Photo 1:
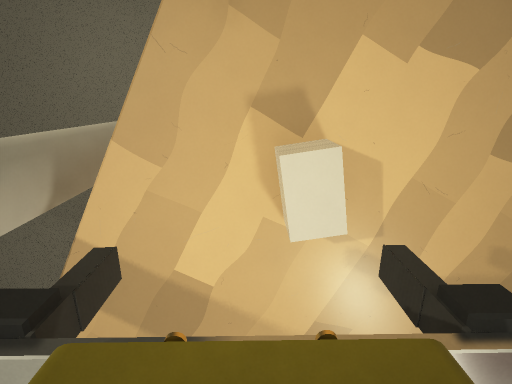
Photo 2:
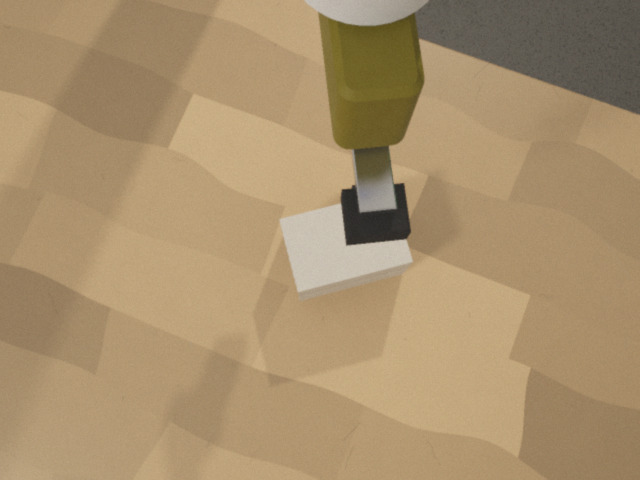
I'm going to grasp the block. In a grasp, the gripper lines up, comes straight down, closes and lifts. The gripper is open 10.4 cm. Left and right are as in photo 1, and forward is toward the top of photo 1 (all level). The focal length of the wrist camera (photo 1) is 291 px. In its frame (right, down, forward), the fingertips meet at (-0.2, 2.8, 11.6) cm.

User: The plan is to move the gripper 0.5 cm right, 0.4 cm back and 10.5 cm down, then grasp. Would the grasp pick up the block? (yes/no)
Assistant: no

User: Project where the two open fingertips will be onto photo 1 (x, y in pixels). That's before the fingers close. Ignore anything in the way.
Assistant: (187, 192) and (326, 191)

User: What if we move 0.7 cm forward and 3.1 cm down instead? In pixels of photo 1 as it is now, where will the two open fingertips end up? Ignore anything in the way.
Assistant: (144, 215) and (355, 214)

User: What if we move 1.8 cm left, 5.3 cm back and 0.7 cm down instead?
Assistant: (104, 353) and (323, 350)

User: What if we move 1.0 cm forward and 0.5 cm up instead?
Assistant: (110, 246) and (389, 244)

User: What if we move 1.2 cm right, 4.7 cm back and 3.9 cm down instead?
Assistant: (180, 298) and (361, 296)

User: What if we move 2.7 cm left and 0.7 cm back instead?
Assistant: (55, 279) and (313, 277)

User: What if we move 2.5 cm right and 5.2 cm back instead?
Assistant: (192, 363) and (421, 360)
